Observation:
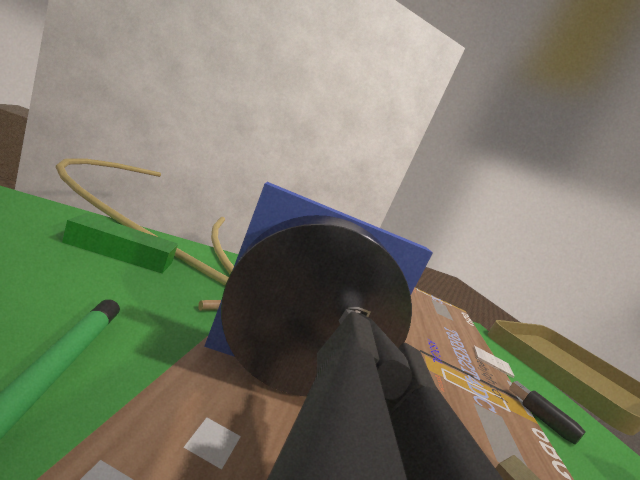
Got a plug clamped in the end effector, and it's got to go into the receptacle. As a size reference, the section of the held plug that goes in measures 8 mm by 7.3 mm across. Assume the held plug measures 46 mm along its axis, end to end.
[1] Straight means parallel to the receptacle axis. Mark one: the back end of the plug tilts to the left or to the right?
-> right
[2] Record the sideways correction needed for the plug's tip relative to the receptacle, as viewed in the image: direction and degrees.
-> Right, 9°
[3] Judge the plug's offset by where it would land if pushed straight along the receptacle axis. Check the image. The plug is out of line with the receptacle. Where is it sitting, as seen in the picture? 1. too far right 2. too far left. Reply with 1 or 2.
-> 2
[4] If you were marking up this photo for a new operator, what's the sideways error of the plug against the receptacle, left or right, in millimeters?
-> Left, 3 mm
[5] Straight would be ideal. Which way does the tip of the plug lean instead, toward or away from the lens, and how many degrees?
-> Away from the lens, 6°
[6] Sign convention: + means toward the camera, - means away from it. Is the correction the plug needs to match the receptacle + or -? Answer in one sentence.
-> The correction is -.
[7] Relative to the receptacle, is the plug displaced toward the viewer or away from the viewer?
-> Toward the viewer
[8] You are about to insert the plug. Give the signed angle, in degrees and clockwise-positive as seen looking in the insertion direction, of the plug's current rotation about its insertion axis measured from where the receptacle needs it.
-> +11°
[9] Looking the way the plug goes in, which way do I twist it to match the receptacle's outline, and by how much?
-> Counterclockwise, 11°
